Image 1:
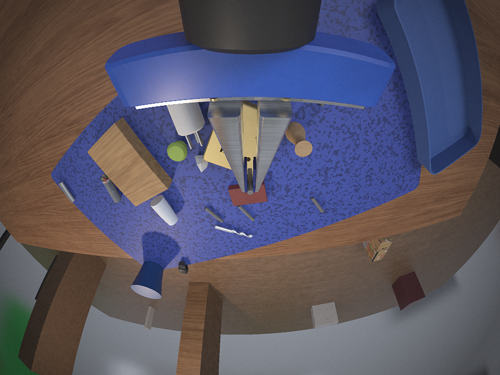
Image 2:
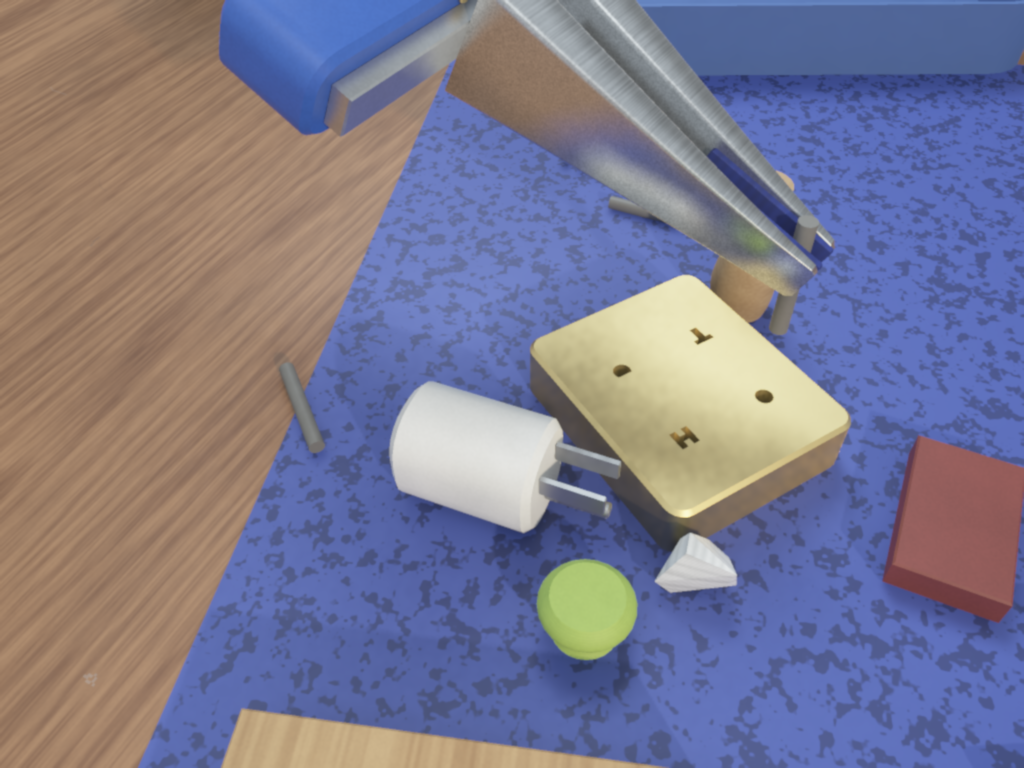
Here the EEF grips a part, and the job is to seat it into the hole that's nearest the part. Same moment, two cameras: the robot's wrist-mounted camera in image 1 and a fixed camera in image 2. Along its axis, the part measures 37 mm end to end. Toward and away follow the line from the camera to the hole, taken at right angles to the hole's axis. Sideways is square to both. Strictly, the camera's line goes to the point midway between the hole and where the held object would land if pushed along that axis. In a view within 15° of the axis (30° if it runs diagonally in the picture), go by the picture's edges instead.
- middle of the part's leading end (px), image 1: x=249, y=169
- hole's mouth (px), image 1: x=248, y=159
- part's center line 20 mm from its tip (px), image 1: x=250, y=181
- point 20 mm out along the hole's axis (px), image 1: x=248, y=168
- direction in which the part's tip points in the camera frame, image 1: [-0.01, -0.61, 0.79]
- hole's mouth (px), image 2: x=764, y=396
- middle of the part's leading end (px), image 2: x=778, y=328
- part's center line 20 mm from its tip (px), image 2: x=793, y=273
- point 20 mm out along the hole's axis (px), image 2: x=778, y=349
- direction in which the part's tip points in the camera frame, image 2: [0.02, 0.68, 0.74]
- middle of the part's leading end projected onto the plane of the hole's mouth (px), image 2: x=760, y=389
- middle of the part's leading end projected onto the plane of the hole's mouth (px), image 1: x=249, y=157
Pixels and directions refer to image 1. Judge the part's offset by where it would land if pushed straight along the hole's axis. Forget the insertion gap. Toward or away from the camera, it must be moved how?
Away from the camera
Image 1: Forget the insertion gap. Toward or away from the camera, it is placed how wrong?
Too much toward the camera
